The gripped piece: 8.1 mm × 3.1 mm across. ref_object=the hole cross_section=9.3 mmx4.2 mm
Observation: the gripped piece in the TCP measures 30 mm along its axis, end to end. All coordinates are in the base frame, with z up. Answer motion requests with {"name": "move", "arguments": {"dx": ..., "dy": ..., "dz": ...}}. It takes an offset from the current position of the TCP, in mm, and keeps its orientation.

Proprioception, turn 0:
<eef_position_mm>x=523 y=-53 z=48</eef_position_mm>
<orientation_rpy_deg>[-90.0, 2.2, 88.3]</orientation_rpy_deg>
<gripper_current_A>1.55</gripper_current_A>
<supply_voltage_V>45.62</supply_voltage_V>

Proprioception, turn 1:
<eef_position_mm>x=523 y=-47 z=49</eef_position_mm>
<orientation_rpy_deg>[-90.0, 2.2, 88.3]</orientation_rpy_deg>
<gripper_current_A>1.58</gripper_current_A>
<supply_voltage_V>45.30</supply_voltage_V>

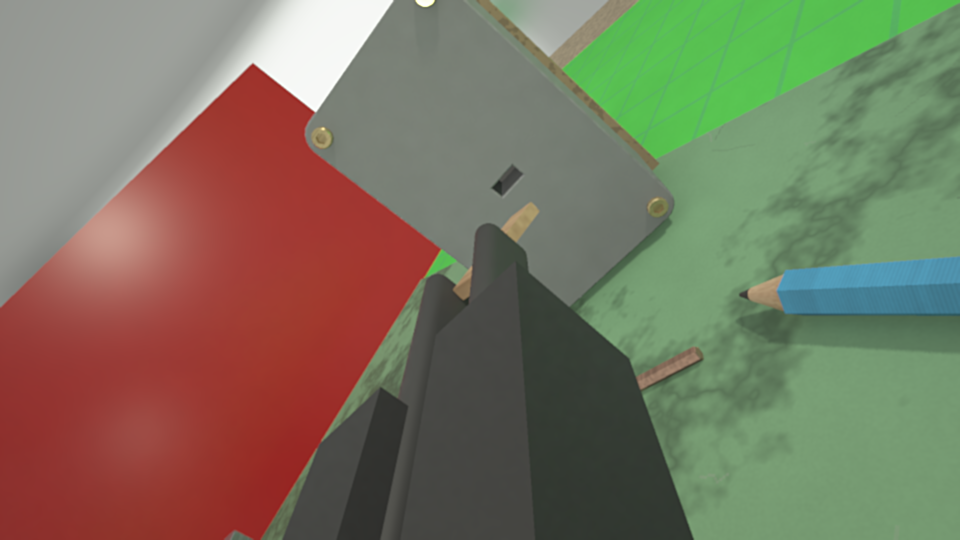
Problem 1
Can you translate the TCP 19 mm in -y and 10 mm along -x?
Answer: {"name": "move", "arguments": {"dx": -10, "dy": -19, "dz": 0}}

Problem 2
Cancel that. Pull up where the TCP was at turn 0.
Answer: x=523 y=-53 z=48
